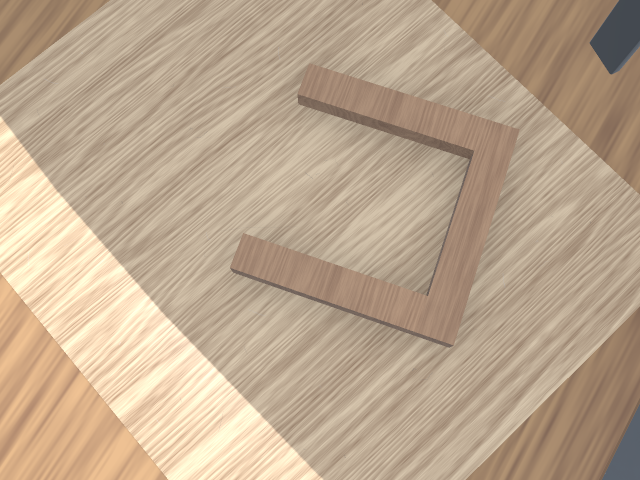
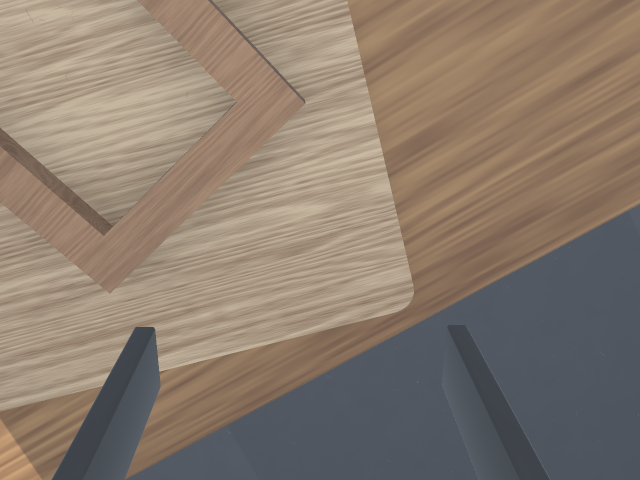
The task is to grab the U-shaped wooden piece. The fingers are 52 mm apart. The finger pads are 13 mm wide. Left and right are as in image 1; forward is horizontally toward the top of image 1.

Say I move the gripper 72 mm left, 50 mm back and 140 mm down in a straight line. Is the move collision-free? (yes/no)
yes
